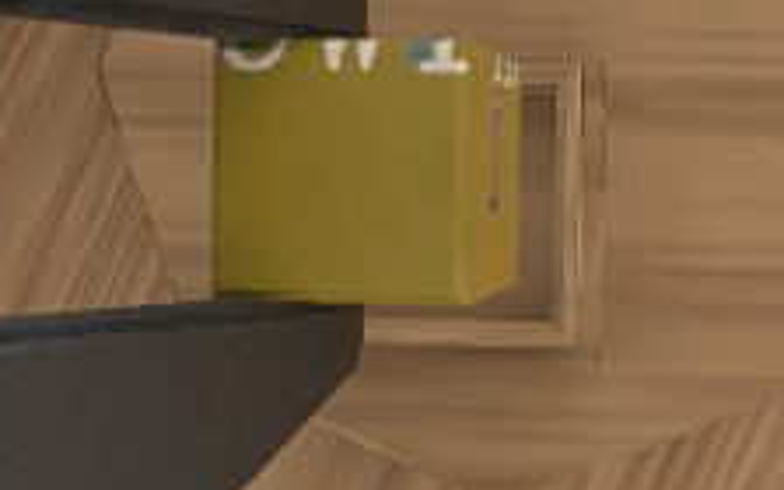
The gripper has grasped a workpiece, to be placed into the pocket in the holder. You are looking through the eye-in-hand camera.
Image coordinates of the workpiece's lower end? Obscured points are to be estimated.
(412, 172)

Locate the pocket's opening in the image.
(434, 199)

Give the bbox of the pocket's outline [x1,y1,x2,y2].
[312, 80, 556, 322]

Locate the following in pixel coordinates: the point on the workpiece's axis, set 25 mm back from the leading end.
(336, 171)

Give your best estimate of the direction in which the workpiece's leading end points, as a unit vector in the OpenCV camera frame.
[0.19, 0.00, 0.98]

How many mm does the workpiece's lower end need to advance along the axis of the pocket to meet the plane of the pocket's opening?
Hard to tell from nearly end-on: about 25 to 44 mm. A look from the side would settle it.

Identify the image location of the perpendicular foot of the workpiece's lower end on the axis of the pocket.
(372, 148)

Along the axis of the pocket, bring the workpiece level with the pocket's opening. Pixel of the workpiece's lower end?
(465, 218)

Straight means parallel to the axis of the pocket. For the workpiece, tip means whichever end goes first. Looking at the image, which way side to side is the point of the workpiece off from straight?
Right

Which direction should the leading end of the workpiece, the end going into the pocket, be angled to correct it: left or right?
left

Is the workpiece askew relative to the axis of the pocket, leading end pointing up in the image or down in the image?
up

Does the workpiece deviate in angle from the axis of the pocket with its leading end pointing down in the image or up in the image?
up

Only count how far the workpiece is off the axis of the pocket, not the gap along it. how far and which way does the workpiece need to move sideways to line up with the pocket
3.1 mm left

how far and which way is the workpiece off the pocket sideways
3.1 mm right

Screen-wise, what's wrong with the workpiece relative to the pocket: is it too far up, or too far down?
It's too far down on the screen.

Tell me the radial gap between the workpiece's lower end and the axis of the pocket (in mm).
3.7 mm
